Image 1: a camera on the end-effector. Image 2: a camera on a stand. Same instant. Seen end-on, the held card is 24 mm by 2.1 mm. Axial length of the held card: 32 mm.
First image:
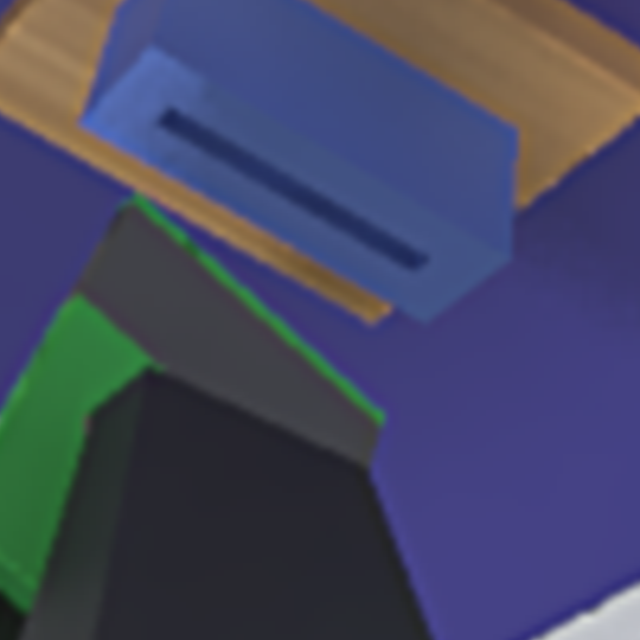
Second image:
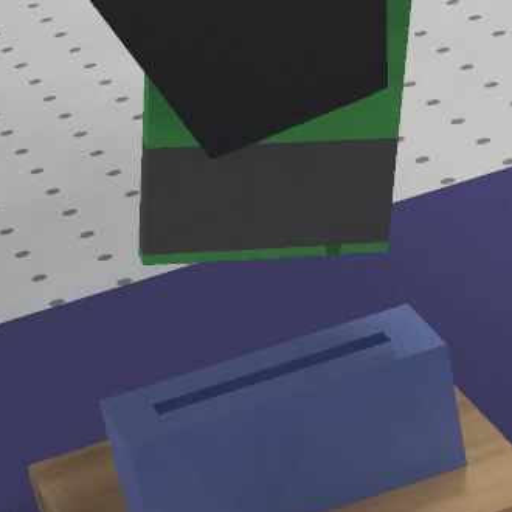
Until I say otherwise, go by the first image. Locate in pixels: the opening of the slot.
(294, 191)
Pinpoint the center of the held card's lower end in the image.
(253, 310)
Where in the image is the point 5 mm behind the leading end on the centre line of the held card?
(234, 355)
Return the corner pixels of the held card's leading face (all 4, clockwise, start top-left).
(119, 205), (137, 189), (385, 414), (366, 428)
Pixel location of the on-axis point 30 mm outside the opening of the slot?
(229, 544)
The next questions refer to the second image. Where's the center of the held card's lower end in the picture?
(264, 254)
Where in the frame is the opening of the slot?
(272, 372)
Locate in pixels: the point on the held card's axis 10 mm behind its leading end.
(270, 158)
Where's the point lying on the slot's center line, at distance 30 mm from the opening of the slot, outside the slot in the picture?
(212, 84)
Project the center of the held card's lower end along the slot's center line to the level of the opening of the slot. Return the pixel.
(287, 368)
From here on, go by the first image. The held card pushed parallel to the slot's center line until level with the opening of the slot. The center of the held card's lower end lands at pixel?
(278, 181)
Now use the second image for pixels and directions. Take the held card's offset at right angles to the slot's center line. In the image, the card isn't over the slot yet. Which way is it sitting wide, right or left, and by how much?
Right, 2 mm
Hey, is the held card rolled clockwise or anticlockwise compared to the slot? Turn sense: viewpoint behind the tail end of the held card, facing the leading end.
Clockwise
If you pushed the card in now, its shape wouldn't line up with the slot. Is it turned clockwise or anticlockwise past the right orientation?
It's turned clockwise past it.
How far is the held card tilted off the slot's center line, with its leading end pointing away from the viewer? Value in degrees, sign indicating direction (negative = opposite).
5
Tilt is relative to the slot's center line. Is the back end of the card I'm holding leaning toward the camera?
Yes.
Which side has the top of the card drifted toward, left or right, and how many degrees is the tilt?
Right, 14°
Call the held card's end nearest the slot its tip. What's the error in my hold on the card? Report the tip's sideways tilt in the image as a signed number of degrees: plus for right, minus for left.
-14°
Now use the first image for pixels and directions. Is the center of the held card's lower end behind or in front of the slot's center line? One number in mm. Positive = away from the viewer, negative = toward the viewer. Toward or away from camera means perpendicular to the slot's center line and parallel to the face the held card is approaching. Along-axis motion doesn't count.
-1
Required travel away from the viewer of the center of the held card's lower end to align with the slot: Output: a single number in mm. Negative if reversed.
1
